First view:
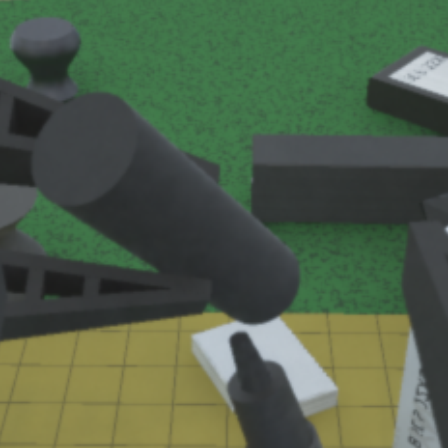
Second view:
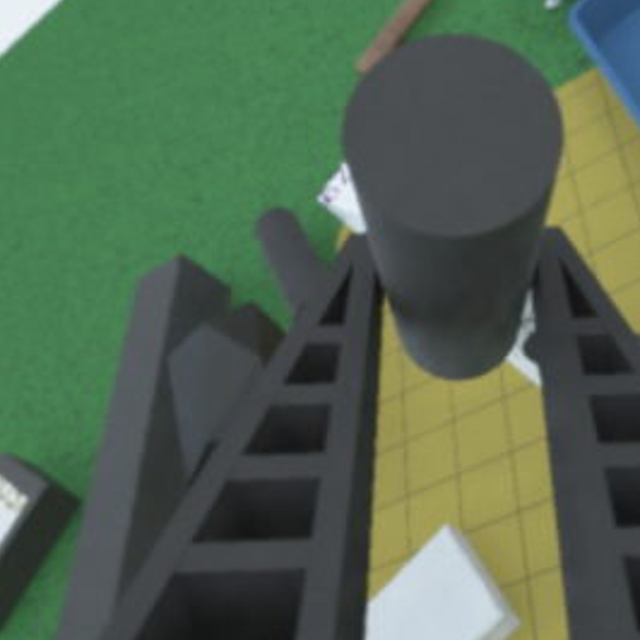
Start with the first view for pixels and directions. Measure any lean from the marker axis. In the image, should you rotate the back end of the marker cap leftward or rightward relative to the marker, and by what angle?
Rightward, 16°
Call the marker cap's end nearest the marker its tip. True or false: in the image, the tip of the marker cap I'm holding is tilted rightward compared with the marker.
True
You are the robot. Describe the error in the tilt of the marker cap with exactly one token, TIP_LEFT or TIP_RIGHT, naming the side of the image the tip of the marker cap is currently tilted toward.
TIP_RIGHT
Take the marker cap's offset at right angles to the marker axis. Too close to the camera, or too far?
Too far.
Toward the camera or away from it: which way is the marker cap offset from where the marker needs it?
Away
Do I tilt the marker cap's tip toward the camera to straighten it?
Yes.
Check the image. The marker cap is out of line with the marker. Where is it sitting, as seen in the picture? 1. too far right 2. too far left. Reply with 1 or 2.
1
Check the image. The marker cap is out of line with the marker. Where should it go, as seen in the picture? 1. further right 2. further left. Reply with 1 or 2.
2
